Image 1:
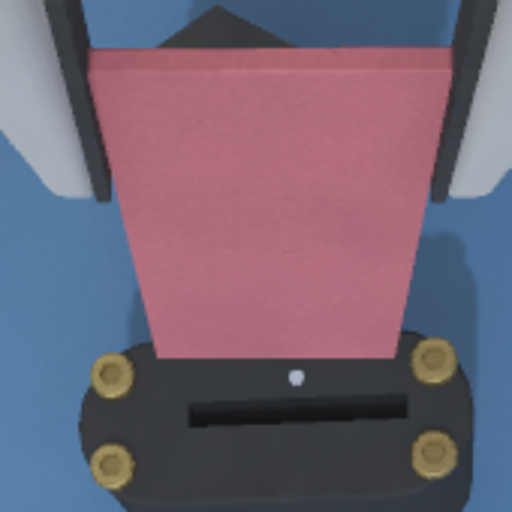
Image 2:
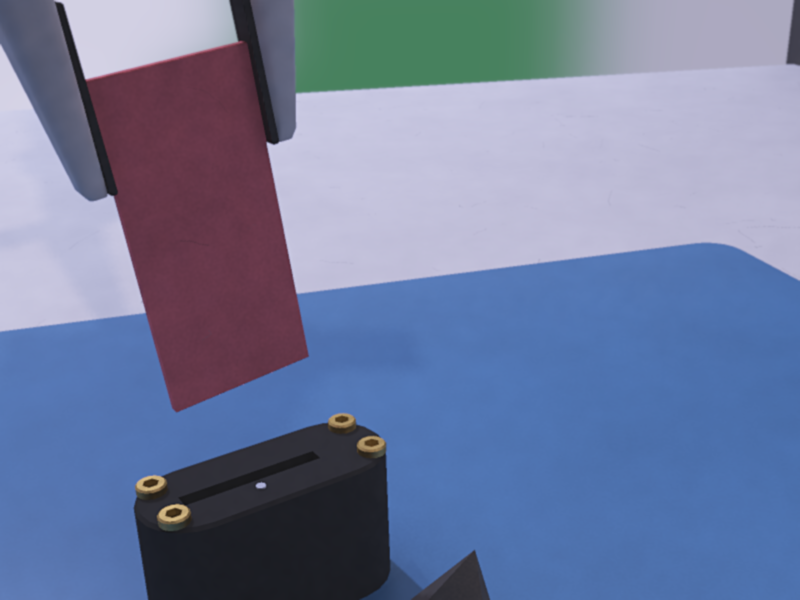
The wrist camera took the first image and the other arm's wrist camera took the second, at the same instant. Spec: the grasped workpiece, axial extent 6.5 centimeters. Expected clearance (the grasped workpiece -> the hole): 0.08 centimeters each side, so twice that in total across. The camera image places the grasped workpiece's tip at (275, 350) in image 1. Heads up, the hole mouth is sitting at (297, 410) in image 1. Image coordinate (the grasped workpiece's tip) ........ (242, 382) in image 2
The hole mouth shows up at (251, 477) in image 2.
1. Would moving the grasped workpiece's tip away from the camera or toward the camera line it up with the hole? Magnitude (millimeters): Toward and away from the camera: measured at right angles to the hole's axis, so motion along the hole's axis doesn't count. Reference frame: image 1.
0 mm

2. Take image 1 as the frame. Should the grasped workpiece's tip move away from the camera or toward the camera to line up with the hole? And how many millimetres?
0 mm

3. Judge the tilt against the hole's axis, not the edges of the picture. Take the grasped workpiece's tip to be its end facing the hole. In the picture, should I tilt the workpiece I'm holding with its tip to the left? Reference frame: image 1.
No

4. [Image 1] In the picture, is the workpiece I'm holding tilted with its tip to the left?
Yes

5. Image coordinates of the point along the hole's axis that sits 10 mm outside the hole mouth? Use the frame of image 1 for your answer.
(288, 386)

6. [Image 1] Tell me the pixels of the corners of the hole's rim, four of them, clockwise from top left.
(188, 402), (408, 392), (408, 418), (188, 427)

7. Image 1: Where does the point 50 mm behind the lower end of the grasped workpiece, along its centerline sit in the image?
(271, 153)

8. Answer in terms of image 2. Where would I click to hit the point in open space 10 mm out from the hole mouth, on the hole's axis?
(247, 436)

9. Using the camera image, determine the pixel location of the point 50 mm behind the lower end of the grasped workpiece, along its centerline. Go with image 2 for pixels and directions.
(186, 145)

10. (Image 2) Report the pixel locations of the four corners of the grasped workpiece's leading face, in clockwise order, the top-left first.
(172, 409), (304, 353), (309, 357), (176, 413)

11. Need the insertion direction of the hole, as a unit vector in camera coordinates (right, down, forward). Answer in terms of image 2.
[0.03, 0.92, 0.38]

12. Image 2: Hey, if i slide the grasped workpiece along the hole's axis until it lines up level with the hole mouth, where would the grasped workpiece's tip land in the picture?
(252, 477)

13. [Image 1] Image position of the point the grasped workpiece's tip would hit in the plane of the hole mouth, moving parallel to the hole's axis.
(296, 407)
